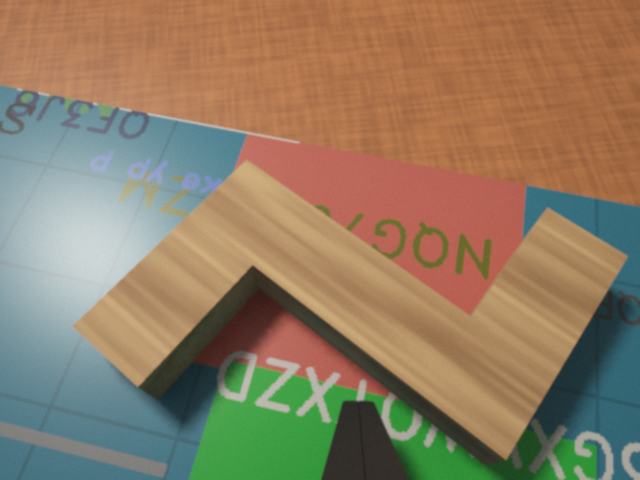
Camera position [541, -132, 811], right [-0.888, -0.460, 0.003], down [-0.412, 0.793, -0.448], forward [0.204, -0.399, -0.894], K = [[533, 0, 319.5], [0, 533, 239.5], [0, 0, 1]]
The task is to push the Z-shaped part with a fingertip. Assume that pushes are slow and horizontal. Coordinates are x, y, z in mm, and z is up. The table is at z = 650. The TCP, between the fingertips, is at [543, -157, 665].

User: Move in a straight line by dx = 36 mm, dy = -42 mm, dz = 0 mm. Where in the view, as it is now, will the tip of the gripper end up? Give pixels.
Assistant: [312, 230]

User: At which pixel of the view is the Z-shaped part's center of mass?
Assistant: [357, 301]

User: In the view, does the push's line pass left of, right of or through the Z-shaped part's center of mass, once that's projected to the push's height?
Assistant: Left of it

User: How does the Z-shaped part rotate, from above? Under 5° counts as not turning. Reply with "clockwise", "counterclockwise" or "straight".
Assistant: clockwise
